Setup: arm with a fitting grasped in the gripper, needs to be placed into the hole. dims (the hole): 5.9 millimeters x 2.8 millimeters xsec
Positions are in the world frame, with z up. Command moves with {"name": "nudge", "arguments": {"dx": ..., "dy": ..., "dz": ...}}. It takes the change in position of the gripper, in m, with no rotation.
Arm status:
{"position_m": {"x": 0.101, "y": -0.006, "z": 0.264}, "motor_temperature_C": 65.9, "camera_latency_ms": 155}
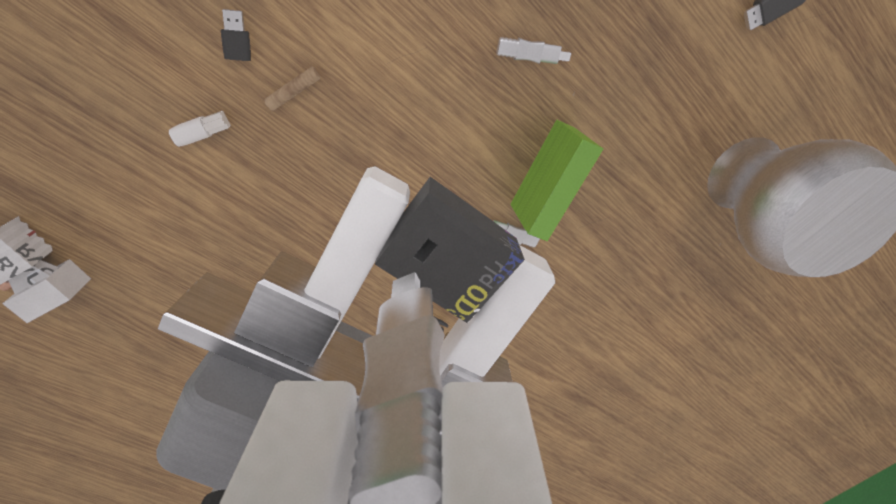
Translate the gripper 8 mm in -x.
{"name": "nudge", "arguments": {"dx": -0.008, "dy": 0.000, "dz": 0.000}}
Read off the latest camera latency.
155 ms
